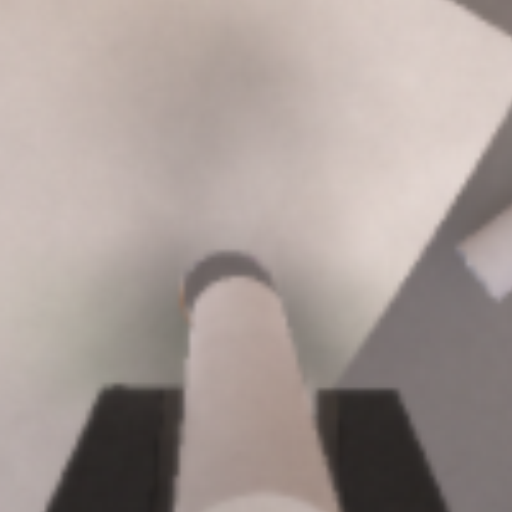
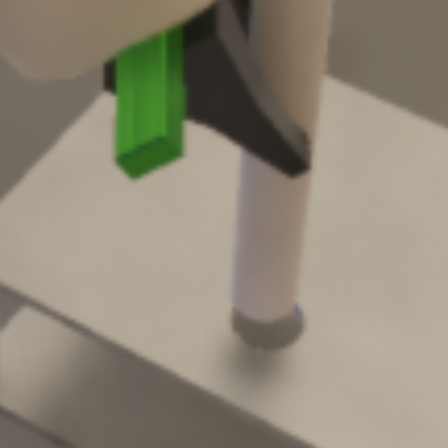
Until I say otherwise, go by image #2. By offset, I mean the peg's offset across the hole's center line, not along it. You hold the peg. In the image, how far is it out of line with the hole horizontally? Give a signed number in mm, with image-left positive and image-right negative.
+1.7 mm
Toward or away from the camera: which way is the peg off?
Toward the camera
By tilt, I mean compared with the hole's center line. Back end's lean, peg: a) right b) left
b
